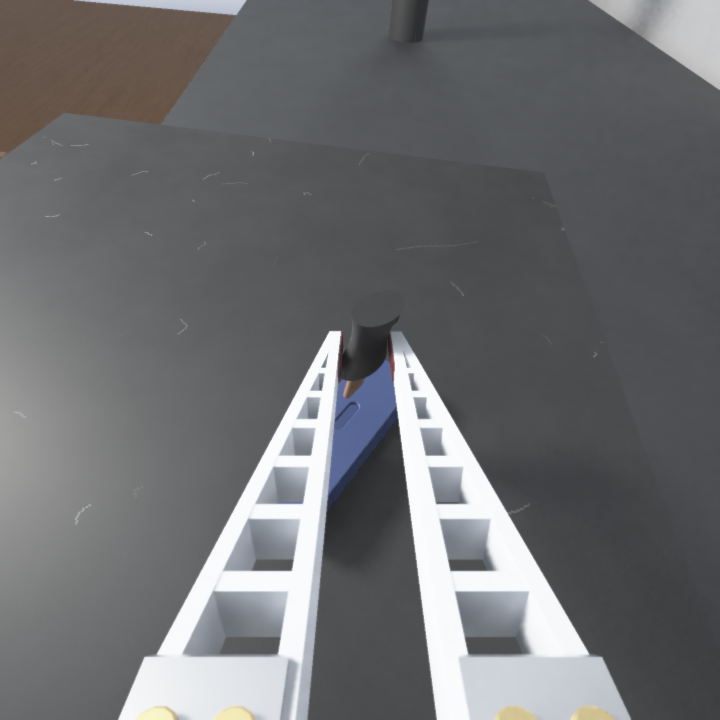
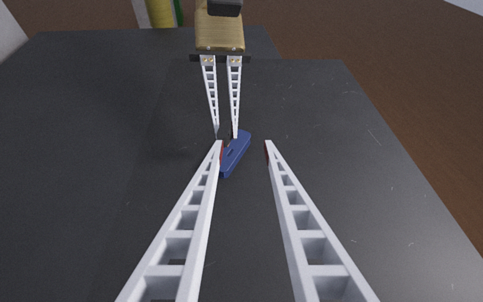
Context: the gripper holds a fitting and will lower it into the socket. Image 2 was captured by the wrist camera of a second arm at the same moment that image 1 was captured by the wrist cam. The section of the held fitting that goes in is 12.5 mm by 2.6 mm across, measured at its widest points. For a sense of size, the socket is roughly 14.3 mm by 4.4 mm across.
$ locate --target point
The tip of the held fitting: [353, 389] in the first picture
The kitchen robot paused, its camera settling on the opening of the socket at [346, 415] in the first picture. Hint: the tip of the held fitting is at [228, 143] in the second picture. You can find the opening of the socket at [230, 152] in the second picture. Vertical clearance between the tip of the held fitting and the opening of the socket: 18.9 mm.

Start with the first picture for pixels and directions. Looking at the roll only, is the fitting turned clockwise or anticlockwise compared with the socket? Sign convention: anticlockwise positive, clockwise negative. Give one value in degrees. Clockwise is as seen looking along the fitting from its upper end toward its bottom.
4
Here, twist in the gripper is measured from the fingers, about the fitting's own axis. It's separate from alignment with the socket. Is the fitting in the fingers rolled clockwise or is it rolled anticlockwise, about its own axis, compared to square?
clockwise
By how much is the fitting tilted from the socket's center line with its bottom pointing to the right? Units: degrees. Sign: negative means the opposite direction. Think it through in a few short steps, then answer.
Bottom at [353, 389]
30 mm back along its center line: [374, 322]
If it were straight, that would be at [359, 336]
The difference has a component of 14.6 px to the right
At about 3.14 px/mm, that's 14.6 / 3.14 = 4.6 mm
Its upper end leans asin(4.6 / 30) = 9° that way, so its bottom points to the left
So: -9
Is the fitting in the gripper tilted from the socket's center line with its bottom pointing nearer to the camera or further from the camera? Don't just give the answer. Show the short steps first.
Bottom at [353, 389]
30 mm back along its center line: [374, 322]
If it were straight, that would be at [359, 336]
The difference has a component of 17.8 px further from the camera
At about 2.33 px/mm, that's 17.8 / 2.33 = 7.6 mm
Its upper end leans asin(7.6 / 30) = 15° that way, so its bottom points nearer to the camera
So: nearer
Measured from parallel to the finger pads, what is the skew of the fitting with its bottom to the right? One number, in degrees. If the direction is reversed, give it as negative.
-14
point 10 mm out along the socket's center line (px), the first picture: [347, 401]
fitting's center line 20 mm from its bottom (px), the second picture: [226, 136]
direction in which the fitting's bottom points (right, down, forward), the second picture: [0.11, 0.42, 0.90]
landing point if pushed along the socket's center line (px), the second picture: [229, 152]
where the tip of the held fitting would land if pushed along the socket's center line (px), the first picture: [350, 415]
